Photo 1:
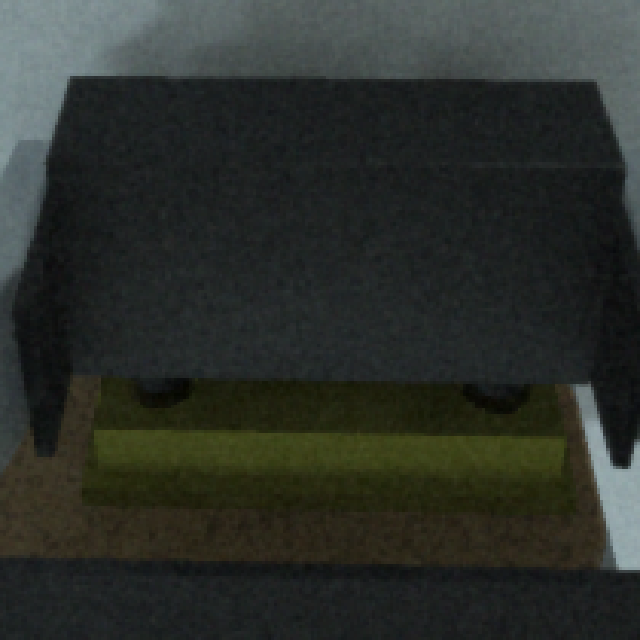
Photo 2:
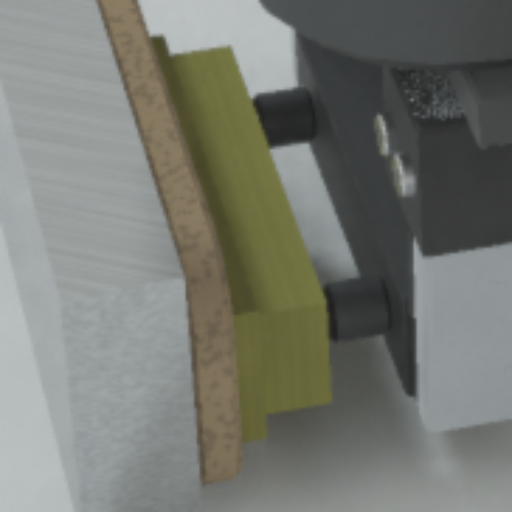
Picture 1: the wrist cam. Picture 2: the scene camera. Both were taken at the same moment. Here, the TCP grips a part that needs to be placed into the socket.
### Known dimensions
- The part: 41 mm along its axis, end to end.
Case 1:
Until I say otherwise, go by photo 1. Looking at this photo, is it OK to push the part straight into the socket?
Yes. It's lined up and straight, so slide it straight in.
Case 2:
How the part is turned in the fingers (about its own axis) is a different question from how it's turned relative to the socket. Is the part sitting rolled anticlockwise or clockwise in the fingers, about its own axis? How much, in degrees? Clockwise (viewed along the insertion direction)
0°
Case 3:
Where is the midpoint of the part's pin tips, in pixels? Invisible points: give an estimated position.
(327, 374)
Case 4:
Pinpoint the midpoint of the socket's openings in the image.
(327, 381)
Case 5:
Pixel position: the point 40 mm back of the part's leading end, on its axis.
(332, 123)
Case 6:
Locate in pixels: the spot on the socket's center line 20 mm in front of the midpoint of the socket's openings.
(329, 265)
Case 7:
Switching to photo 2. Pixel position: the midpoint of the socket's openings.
(279, 216)
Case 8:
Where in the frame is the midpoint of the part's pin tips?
(289, 214)
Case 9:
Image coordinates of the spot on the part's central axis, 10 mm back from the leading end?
(367, 201)
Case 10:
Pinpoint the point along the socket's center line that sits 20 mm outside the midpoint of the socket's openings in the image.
(434, 190)
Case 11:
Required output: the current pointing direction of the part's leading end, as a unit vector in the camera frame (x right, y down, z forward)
[-0.97, 0.15, -0.19]
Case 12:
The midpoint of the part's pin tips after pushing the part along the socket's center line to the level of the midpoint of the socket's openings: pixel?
(279, 216)
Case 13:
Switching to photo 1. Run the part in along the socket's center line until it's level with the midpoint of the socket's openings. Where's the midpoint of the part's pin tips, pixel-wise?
(327, 381)
